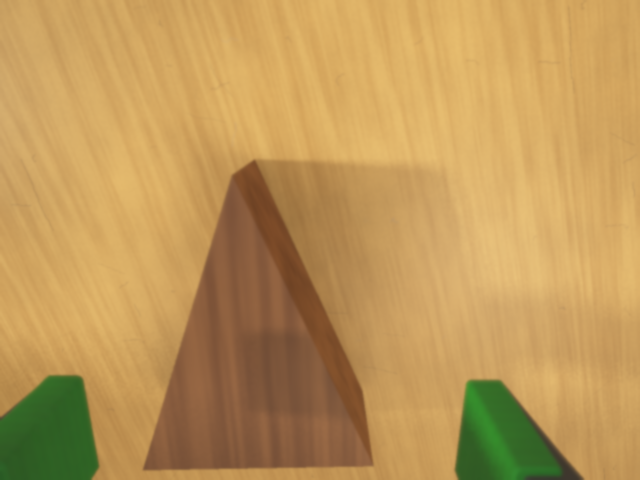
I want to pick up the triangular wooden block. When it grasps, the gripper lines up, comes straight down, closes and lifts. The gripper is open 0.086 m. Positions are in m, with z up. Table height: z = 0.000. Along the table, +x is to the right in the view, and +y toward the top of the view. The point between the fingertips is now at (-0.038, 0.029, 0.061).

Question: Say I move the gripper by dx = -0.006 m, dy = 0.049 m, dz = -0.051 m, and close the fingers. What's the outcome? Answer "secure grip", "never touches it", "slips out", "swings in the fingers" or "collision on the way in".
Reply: secure grip

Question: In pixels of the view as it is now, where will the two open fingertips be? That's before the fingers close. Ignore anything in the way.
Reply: (133, 181) and (402, 183)
